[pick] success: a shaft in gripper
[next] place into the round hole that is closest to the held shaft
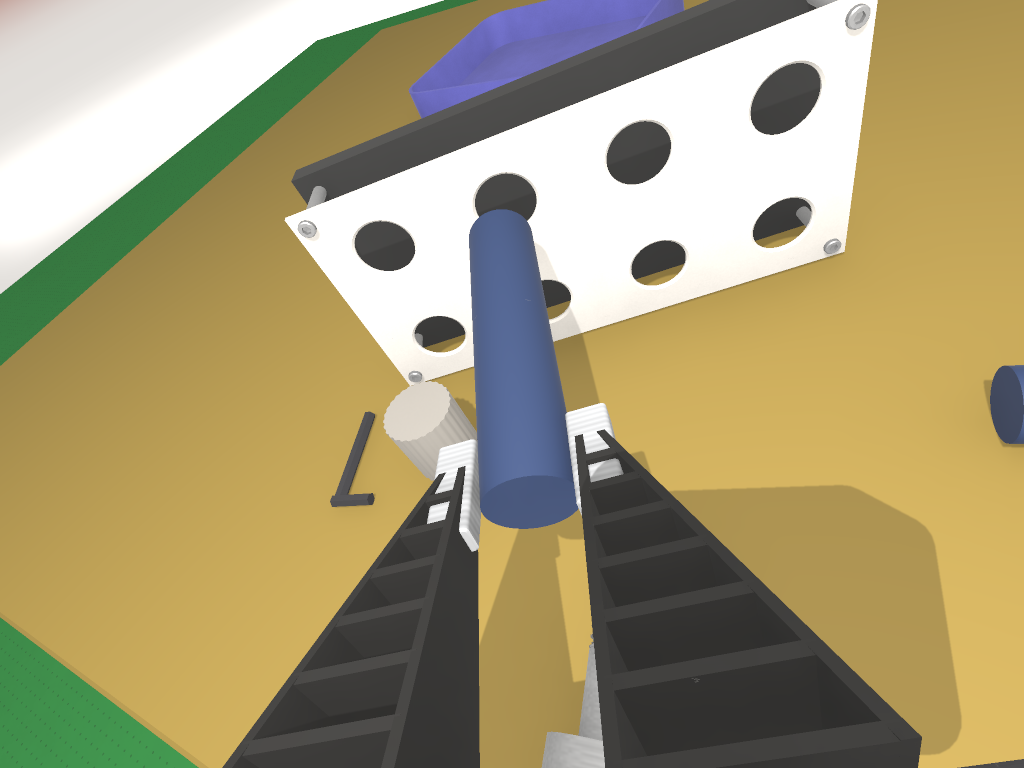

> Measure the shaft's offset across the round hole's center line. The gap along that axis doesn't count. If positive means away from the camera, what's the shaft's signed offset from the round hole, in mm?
+4.8 mm
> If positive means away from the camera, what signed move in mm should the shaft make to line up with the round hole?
-4.8 mm
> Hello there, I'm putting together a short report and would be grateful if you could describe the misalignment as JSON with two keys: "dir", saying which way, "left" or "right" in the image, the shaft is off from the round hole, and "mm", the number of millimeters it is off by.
{"dir": "left", "mm": 3.4}
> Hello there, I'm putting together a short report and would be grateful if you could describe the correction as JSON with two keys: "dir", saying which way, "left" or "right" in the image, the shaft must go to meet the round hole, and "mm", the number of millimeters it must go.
{"dir": "right", "mm": 3.4}
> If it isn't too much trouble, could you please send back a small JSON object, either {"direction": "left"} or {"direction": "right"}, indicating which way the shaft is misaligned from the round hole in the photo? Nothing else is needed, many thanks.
{"direction": "left"}
